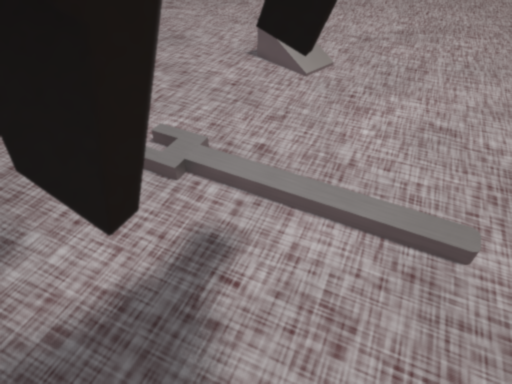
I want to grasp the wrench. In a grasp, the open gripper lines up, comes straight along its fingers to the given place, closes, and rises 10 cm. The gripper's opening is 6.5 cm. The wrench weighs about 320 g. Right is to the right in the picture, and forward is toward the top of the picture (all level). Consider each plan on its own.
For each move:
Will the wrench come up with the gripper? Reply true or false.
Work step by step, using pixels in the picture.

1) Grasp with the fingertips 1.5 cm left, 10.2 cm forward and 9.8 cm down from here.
Open fingertips: [184, 195] and [241, 138]
Their height above the table: 0.9 cm
Way in: clear.
The fingers overlap it by 0.4 cm from their tips.
Width at the pads: 1.7 cm
Once gripped, the pads press on it about 5° from head-on.
Weight: about 320 g
Center of mass: [269, 182]
The pads can hold that.
Answer: true

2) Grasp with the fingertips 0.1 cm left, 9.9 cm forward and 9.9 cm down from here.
Open fingertips: [209, 201] and [261, 142]
Their height above the table: 0.8 cm
Way in: clear.
The fingers overlap it by 0.5 cm from their tips.
Width at the pads: 1.7 cm
Once gripped, the pads press on it head-on.
Weight: about 320 g
Center of mass: [269, 182]
The pads can hold that.
Answer: true

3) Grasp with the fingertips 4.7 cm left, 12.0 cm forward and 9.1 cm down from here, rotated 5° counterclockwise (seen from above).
Open fingertips: [136, 167] and [193, 114]
Their height above the table: 1.6 cm
Way in: clear.
Between the pads: nothing. They close 0.3 cm short of it.
Answer: false
